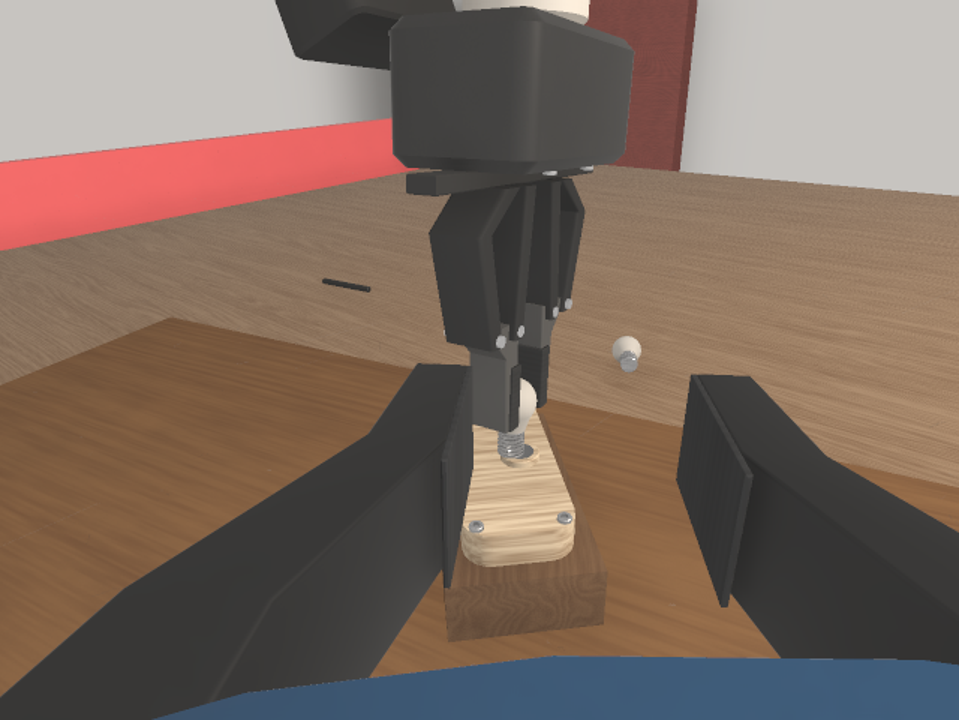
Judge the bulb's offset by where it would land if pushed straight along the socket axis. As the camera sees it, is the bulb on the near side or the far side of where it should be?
the near side

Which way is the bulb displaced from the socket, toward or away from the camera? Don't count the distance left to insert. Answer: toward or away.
toward

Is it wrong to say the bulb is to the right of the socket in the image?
Yes

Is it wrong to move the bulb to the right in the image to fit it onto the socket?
No
